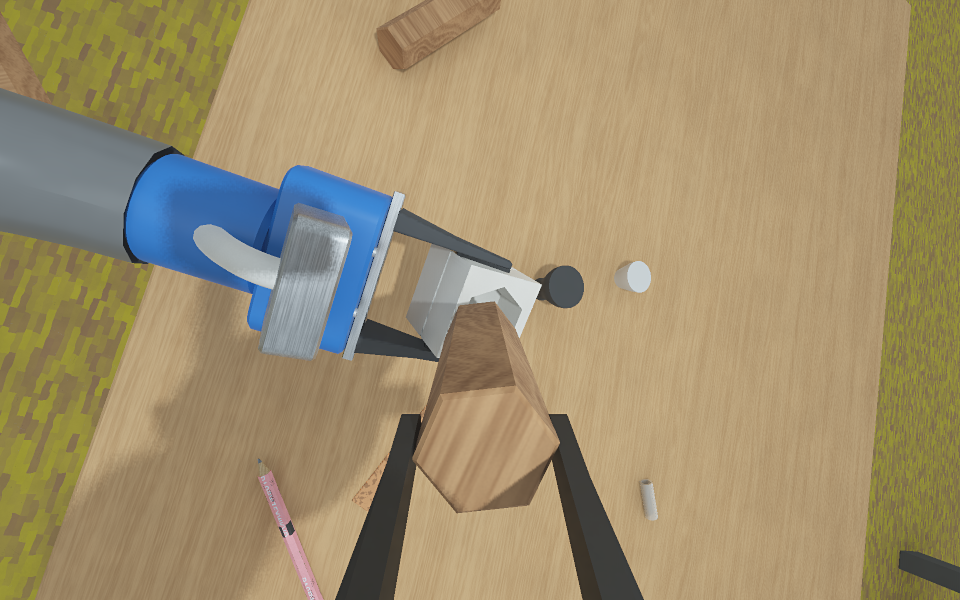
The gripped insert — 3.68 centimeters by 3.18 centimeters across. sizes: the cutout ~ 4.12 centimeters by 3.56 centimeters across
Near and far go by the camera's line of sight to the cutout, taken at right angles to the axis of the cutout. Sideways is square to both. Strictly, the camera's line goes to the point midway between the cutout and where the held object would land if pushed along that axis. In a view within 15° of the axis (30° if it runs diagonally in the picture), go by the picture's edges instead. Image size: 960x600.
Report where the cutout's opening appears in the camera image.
(491, 320)

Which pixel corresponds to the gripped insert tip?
(480, 332)

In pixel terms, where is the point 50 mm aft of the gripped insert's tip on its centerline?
(481, 362)

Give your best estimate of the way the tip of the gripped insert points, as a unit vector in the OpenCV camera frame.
[0.00, -0.16, 0.99]

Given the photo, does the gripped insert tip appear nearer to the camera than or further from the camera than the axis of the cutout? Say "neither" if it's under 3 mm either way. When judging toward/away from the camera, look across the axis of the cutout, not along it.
Nearer

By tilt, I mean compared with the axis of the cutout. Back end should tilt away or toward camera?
away

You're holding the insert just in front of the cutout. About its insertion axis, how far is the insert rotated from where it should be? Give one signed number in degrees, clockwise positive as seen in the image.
+3°

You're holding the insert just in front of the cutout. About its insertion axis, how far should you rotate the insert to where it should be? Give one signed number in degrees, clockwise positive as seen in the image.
-3°

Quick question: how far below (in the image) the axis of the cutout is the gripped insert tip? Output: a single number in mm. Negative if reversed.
9

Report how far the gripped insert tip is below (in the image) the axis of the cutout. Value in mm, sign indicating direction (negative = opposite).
9

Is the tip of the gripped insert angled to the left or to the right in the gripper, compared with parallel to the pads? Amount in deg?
0°
